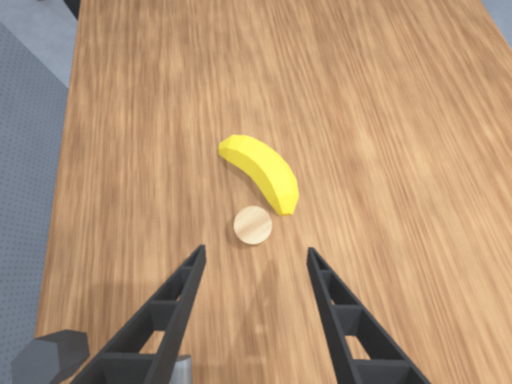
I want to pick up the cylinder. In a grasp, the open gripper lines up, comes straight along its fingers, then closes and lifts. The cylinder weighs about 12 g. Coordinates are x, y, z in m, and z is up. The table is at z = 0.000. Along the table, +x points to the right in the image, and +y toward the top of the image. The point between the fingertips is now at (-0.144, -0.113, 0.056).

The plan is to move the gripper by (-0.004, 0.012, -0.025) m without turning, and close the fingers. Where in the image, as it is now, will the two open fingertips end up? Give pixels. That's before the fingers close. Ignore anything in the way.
(207, 240) and (294, 242)

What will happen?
The fingers miss it, and close on air.

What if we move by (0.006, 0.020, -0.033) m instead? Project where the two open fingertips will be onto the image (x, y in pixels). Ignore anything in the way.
(222, 232) and (305, 234)

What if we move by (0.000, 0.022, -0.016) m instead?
(211, 226) and (301, 228)

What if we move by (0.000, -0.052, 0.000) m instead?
(200, 339) and (312, 342)

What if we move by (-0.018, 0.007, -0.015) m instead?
(186, 245) and (278, 247)

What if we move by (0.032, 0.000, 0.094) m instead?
(248, 229) and (472, 234)

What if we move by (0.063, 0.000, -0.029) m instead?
(292, 256) and (379, 258)

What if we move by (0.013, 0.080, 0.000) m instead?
(229, 148) and (316, 150)

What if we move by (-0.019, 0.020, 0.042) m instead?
(158, 210) and (285, 212)
